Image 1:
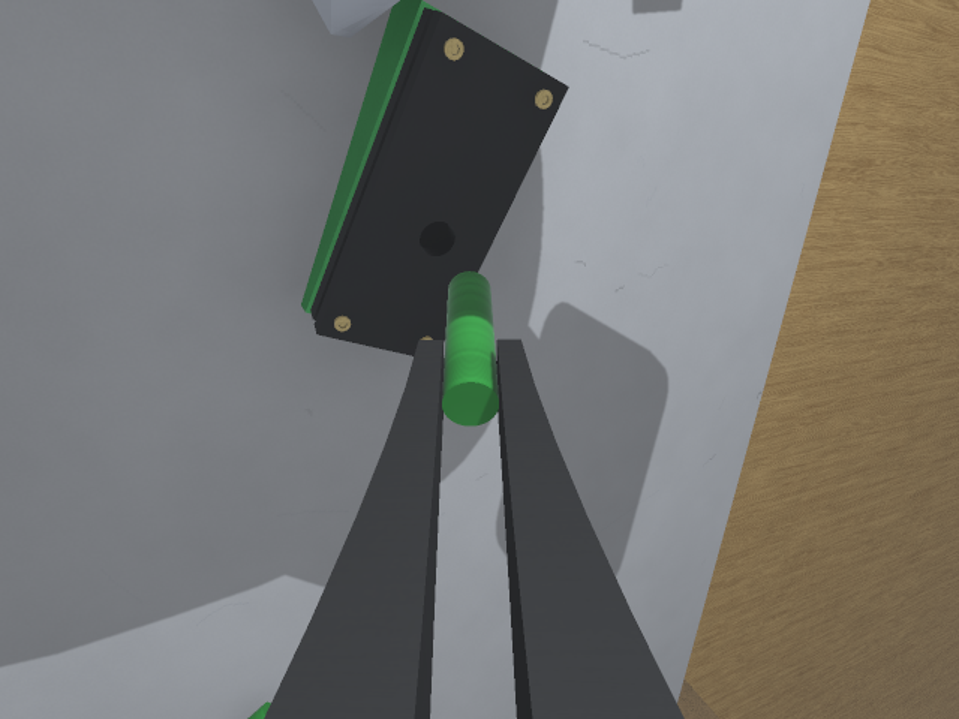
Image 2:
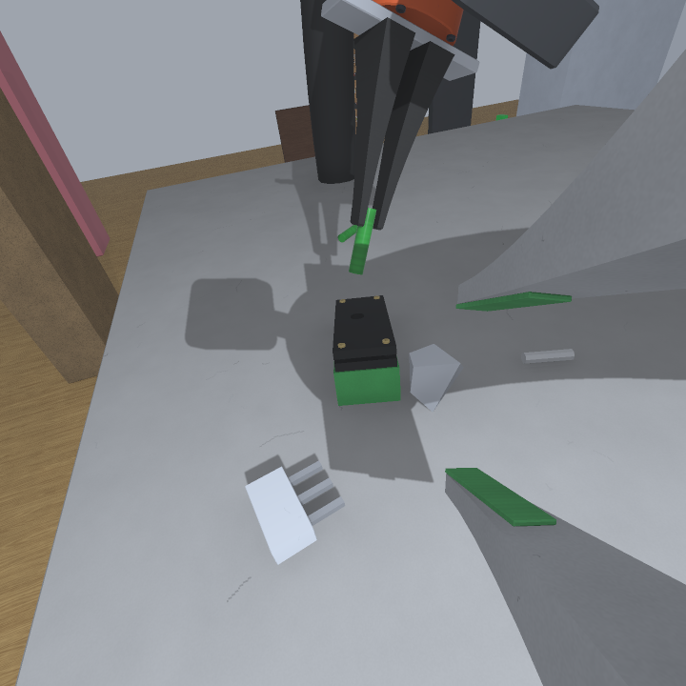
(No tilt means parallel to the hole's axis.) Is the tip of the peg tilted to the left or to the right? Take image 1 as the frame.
The tip is tilted to the right.

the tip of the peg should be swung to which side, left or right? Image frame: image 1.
left

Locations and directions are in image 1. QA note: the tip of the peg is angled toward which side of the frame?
Right

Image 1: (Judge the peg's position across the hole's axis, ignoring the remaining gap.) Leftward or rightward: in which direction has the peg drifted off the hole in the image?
Leftward

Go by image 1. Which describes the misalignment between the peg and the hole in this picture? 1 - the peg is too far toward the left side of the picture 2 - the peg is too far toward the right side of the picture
1

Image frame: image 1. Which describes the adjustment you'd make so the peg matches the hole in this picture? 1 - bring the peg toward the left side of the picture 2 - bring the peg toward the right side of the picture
2
